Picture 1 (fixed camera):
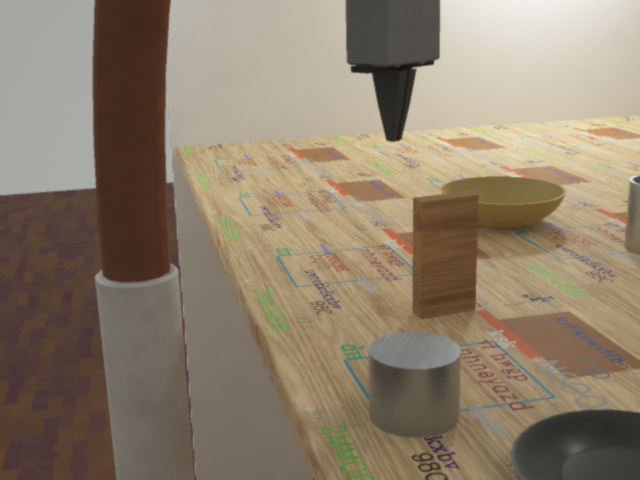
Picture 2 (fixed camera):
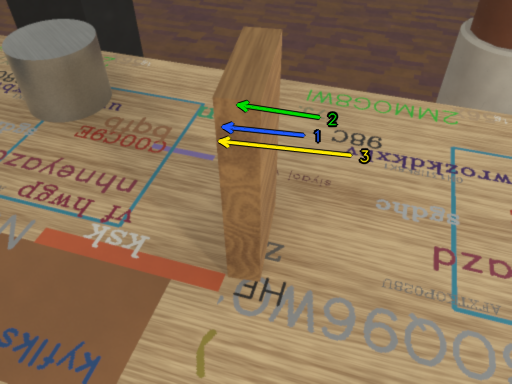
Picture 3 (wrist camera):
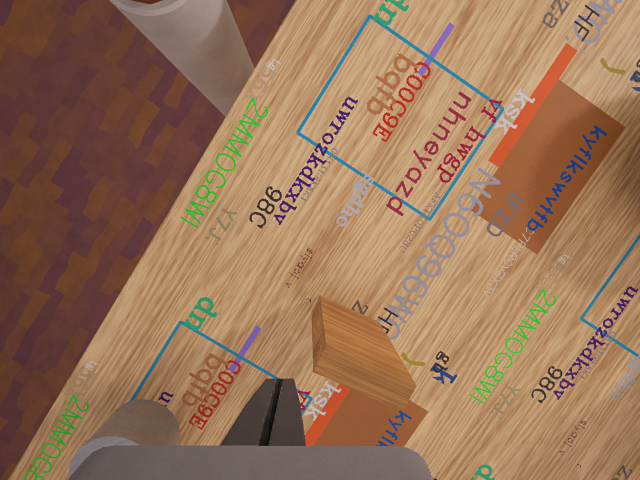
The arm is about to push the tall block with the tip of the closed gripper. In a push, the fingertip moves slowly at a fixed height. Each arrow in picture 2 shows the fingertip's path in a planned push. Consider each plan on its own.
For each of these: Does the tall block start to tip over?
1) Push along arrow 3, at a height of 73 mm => Yes.
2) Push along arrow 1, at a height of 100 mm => Yes.
